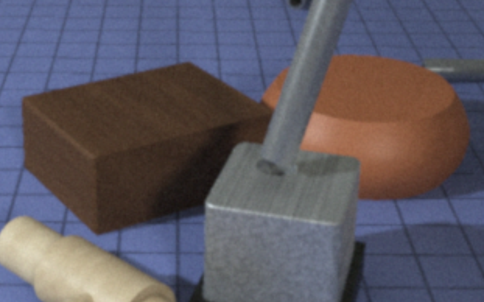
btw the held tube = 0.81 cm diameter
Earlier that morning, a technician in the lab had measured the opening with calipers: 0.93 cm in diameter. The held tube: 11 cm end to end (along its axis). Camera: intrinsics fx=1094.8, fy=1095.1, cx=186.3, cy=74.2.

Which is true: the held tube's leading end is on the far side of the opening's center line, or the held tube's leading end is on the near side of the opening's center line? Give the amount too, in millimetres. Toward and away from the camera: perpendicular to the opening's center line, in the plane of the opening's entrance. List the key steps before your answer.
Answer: Tip at [277, 158], opening at [276, 166]
Gap along the axis ≈ 3.8 mm
Pushed straight in, it lands at [276, 173]
Its miss has a component of 7.5 px to the near side
Scale that way ≈ 1.99 px/mm
Offset = 7.5 / 1.99 = 3.8 mm
So: Near side, 3.8 mm

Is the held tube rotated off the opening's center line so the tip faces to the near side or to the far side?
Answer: Near side

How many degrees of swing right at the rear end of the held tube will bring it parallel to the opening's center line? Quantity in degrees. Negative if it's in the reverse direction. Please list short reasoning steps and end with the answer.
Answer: Tip at [277, 158]
30 mm back along its center line: [320, 34]
If it were straight, that would be at [283, 33]
The difference has a component of 37.6 px right
At about 4.64 px/mm, that's 37.6 / 4.64 = 8.1 mm
Its rear end leans asin(8.1 / 30) = 16° that way, so its tip points left
So: -16
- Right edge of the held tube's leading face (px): [294, 164]
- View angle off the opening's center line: 63°
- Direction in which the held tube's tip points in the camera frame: [-0.30, 0.92, 0.25]
